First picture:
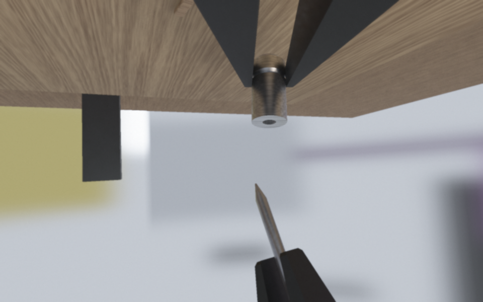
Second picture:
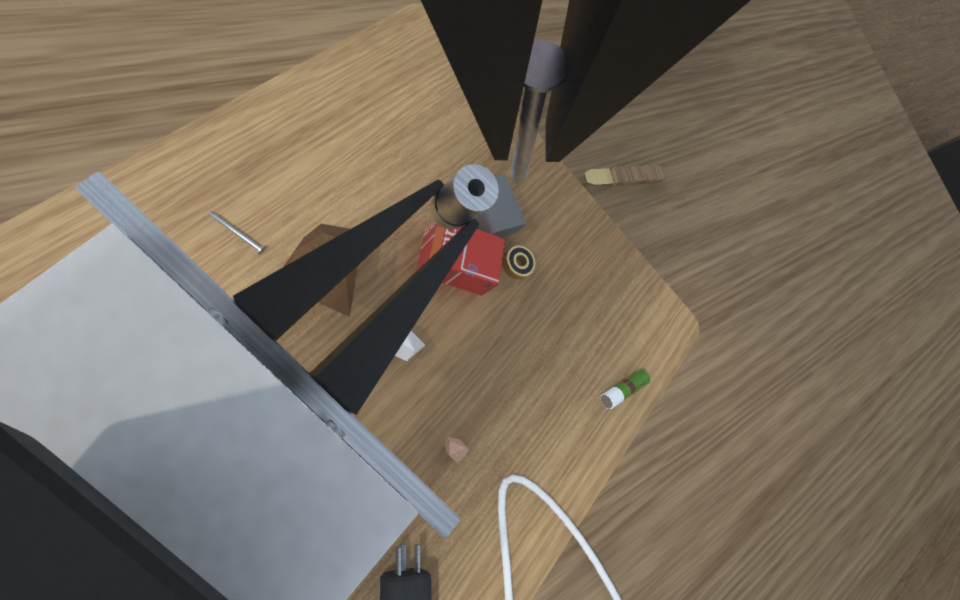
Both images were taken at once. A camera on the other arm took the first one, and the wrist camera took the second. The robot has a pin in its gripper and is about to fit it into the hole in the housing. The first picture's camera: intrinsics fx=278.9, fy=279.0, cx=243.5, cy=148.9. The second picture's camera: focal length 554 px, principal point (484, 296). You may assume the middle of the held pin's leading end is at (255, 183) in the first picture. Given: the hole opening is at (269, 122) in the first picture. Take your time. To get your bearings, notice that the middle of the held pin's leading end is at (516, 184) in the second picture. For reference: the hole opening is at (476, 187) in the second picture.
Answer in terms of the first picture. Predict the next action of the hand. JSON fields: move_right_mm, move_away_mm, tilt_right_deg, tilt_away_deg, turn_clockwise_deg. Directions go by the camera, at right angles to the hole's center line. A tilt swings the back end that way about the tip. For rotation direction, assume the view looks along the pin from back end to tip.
{"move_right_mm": 4.7, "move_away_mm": 3.0, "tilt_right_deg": -18, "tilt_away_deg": 9, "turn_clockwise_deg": 0}
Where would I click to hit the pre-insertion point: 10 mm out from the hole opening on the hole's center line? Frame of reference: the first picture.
(269, 150)
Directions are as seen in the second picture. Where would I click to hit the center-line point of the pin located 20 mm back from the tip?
(525, 140)
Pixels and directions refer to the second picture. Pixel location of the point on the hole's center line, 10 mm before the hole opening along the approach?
(490, 175)
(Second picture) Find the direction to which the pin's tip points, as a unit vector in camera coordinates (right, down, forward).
[-0.02, 0.20, 0.98]
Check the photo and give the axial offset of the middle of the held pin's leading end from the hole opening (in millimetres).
21
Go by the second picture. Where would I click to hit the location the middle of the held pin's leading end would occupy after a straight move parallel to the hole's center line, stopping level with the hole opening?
(482, 208)
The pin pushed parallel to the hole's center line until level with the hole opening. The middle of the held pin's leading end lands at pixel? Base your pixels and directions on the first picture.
(255, 119)
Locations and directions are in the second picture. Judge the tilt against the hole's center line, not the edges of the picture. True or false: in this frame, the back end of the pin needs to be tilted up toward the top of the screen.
False
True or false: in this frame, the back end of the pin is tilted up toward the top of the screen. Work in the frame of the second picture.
True
